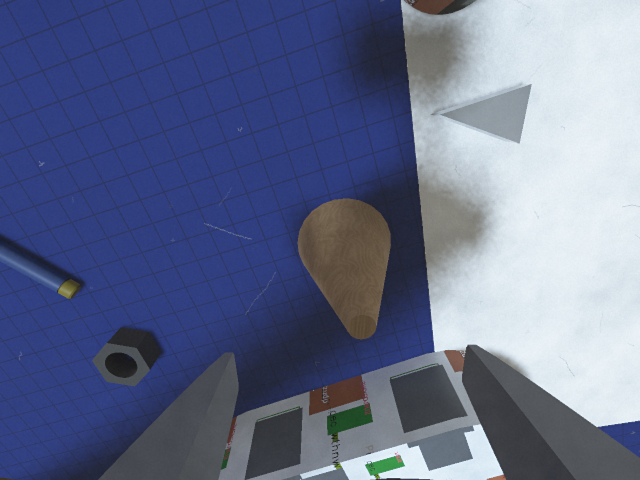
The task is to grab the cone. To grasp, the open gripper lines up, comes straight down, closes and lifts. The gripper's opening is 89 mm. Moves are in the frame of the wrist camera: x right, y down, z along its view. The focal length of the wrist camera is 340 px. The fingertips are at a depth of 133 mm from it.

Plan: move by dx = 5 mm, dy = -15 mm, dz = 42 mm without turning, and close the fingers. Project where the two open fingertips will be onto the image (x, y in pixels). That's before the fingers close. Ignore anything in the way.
[266, 309] and [440, 303]

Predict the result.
It's held firmly, and lifts cleanly.

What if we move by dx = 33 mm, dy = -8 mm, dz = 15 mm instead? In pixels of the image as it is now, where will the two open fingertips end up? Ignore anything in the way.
[320, 337] and [524, 330]

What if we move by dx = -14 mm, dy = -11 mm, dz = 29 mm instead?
[220, 323] and [408, 316]

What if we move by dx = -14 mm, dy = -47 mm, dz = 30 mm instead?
[223, 247] and [408, 240]

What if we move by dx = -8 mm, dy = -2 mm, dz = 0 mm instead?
[216, 364] and [443, 356]
